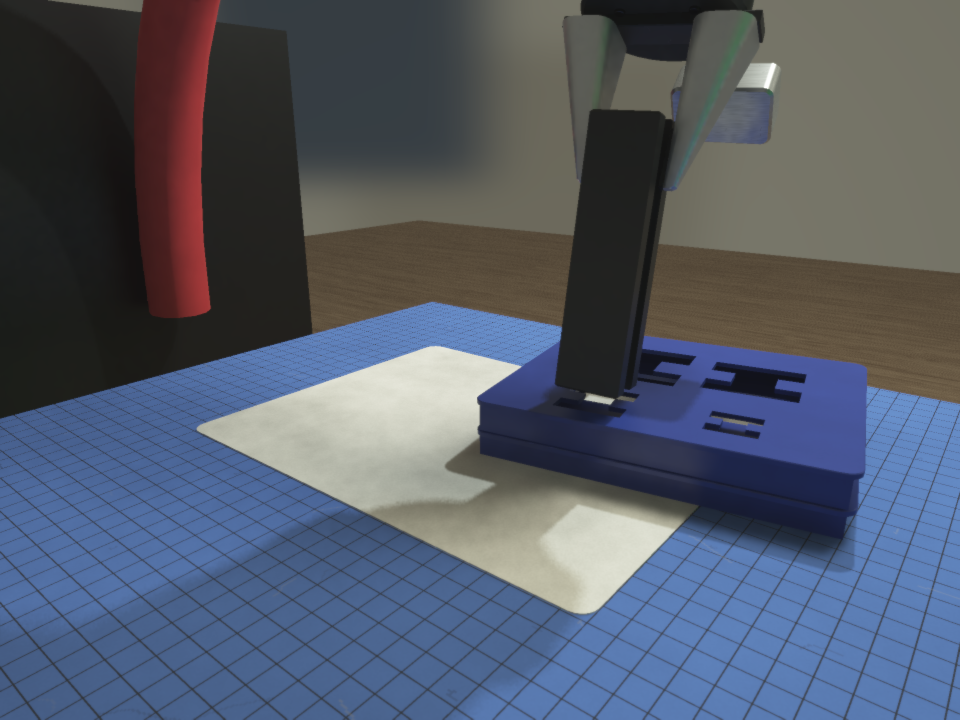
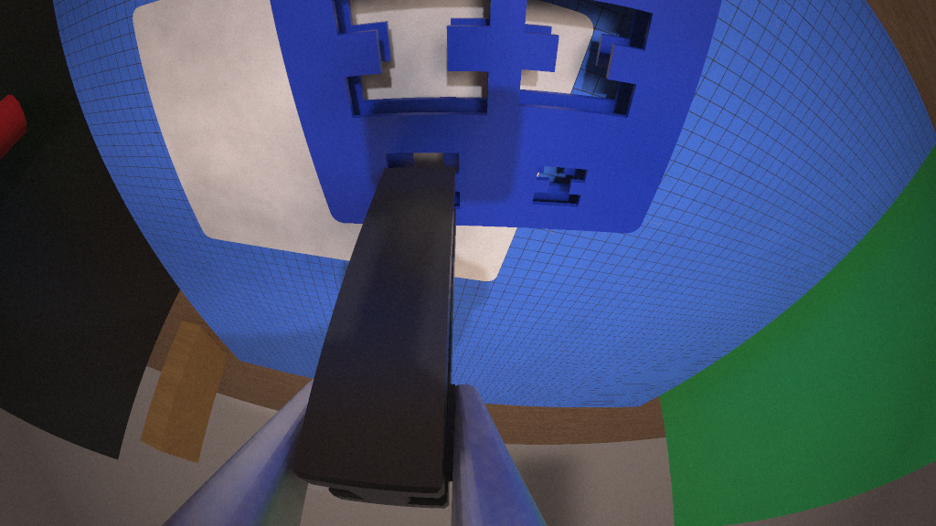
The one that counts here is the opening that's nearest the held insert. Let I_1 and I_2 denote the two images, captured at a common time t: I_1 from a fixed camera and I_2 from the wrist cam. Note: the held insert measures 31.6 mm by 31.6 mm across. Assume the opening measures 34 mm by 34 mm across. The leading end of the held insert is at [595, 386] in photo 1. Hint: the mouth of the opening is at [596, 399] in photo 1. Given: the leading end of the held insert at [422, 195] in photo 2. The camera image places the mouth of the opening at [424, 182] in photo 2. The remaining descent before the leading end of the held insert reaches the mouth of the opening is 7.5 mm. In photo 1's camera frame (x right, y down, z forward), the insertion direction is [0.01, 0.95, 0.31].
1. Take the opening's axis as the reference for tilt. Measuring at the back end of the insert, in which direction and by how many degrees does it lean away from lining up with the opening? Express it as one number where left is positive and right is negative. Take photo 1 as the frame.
-5°
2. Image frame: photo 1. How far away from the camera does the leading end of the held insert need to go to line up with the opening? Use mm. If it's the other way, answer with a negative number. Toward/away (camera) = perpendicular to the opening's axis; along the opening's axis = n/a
2.0
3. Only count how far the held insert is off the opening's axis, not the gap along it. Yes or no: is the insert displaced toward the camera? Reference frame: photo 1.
Yes
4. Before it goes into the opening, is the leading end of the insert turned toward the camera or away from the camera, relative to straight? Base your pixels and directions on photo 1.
toward
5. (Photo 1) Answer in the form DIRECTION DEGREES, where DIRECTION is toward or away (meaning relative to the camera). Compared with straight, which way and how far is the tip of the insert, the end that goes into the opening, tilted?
toward 6
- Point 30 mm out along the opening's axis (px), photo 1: [599, 342]
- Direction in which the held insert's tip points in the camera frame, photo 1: [-0.10, 0.97, 0.22]
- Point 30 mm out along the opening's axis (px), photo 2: [414, 225]
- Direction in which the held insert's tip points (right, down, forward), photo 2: [0.00, -0.69, 0.73]
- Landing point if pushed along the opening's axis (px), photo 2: [424, 185]
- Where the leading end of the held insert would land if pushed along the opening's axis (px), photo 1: [595, 401]
